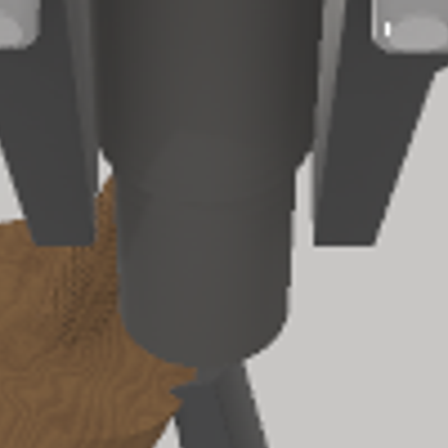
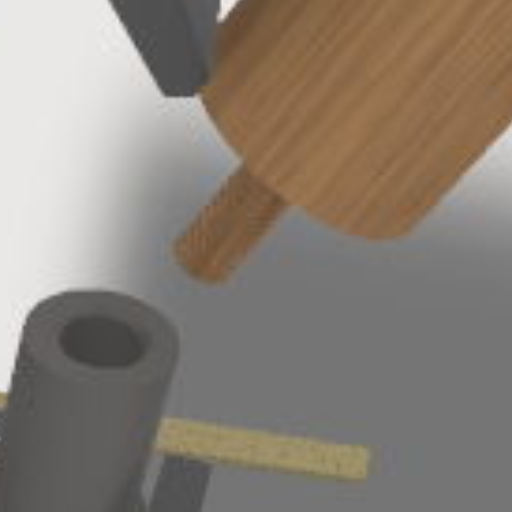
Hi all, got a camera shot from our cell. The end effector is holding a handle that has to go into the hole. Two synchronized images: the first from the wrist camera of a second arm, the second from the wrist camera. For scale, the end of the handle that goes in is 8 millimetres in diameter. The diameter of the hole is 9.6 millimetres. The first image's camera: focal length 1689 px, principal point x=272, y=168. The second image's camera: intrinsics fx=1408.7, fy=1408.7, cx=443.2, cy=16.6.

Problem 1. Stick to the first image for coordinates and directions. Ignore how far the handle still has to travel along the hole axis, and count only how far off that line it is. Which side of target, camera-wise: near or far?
Far.
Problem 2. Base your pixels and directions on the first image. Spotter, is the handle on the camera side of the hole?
No
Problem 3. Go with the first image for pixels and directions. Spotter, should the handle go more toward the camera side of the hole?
Yes
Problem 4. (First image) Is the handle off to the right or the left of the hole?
It's off to the left.
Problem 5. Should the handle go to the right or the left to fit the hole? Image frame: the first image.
It should go to the right.
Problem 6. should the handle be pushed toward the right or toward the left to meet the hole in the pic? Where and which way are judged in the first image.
toward the right
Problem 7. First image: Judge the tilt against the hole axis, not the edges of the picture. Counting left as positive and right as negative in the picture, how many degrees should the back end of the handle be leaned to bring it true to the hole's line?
-22°
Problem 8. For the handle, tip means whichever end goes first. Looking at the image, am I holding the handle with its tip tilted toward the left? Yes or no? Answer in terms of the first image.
No
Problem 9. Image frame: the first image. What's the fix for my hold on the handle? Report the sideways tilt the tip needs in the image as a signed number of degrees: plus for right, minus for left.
-22°
